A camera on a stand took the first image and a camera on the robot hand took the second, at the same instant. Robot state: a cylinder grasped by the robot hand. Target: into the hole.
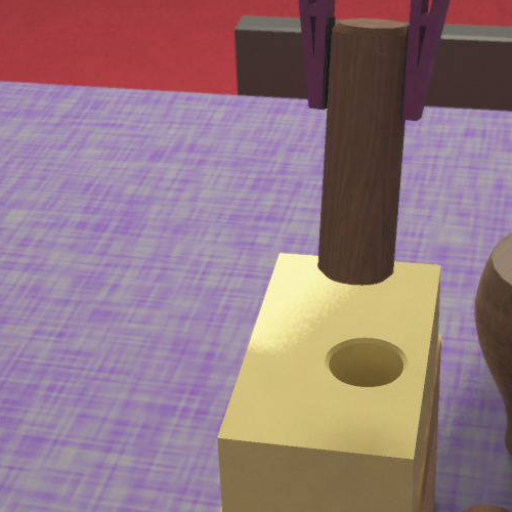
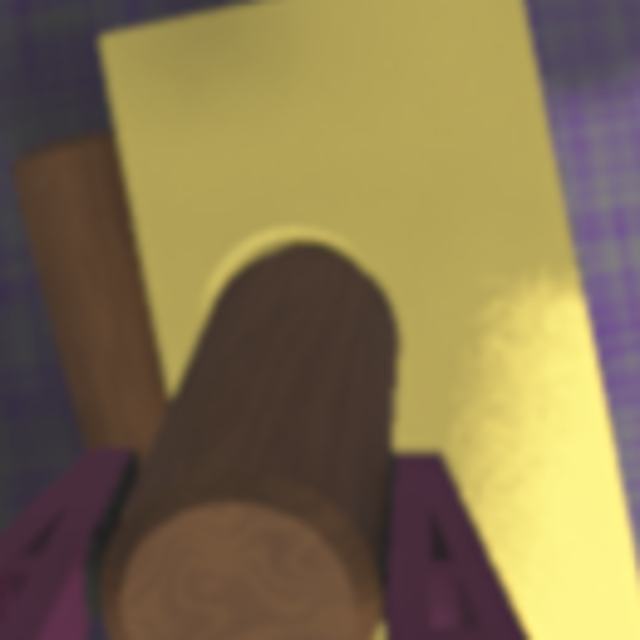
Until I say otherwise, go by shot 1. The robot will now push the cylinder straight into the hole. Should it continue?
Not yet. Tilt the cylinder's back end 3.6 degrees left and 14.1 degrees towards the camera, pivoting on its tip. Move the cylinder 3.3 mm right and 1.7 mm towards the camera. Then slide it straight in.
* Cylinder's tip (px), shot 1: x=355, y=274
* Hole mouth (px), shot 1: x=366, y=361
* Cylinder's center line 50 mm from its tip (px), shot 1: x=366, y=106
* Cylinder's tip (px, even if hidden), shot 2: x=303, y=337
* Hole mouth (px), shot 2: x=296, y=324
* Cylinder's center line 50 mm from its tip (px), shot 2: x=264, y=500
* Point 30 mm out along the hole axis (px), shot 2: x=271, y=332
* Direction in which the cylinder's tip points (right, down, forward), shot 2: [0.00, -0.27, 0.96]
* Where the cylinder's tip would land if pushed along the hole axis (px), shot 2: x=324, y=328
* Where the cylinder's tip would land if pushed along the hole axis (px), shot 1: x=354, y=358
